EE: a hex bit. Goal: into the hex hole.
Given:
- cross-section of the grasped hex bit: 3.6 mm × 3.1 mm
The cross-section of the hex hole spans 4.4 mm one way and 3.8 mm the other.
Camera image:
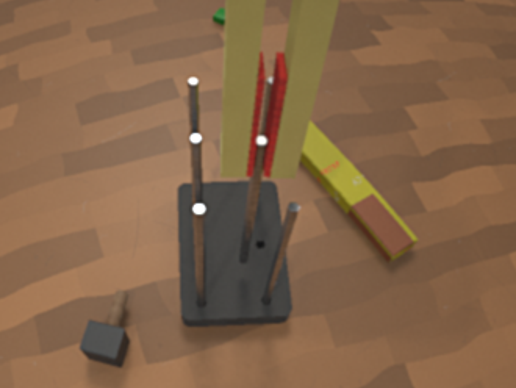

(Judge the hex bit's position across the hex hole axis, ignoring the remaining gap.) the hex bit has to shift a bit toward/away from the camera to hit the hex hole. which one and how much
away, 13 mm
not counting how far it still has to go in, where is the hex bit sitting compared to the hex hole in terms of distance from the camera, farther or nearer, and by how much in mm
nearer, 13 mm
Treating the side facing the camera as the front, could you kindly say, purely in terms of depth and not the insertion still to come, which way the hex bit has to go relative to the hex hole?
Toward the back
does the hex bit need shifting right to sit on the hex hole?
yes
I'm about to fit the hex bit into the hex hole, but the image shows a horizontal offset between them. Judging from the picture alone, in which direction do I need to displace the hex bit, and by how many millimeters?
Right, 6 mm.
